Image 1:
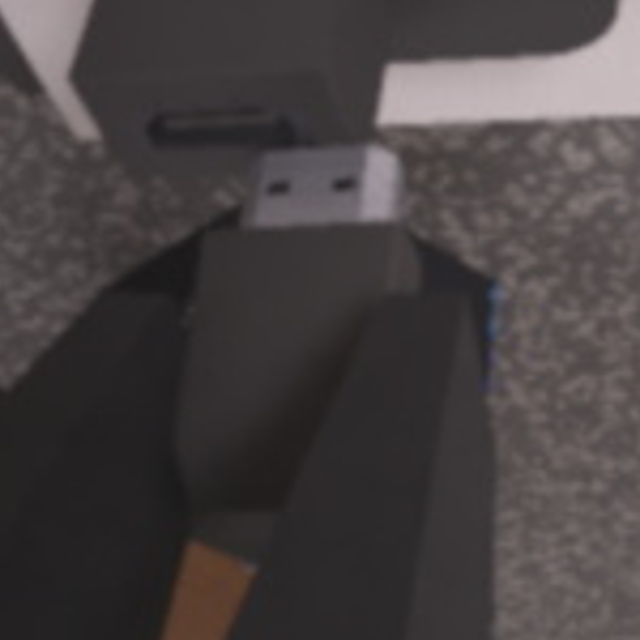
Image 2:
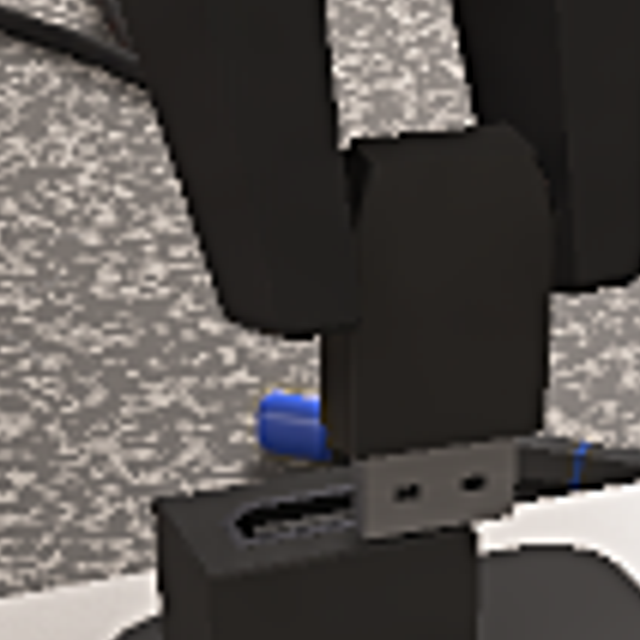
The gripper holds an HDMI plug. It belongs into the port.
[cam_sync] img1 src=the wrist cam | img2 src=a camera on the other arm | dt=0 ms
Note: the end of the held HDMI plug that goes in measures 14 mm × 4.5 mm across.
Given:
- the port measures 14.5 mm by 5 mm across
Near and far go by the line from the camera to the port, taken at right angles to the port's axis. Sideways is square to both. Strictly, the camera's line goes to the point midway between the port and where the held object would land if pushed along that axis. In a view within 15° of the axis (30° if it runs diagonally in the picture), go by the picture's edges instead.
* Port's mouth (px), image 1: (218,127)
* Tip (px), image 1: (324,160)
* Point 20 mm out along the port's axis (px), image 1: (174,321)
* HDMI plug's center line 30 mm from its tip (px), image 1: (286,467)
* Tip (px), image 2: (430,517)
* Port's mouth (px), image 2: (315,512)
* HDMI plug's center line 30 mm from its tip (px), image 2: (440,202)
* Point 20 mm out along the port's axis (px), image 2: (307,305)
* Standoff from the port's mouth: 0.4 mm
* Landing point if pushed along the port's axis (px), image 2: (430,521)
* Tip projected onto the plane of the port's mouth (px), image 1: (324,157)
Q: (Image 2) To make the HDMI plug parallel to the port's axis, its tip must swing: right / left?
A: Right
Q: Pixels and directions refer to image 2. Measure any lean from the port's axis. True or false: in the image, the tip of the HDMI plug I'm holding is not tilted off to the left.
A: False
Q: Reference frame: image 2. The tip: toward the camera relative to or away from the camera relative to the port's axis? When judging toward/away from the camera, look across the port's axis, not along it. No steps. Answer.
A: Toward
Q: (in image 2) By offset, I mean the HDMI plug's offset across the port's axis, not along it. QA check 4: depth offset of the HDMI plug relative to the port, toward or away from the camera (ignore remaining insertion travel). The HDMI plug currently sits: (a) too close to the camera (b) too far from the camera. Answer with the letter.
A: a
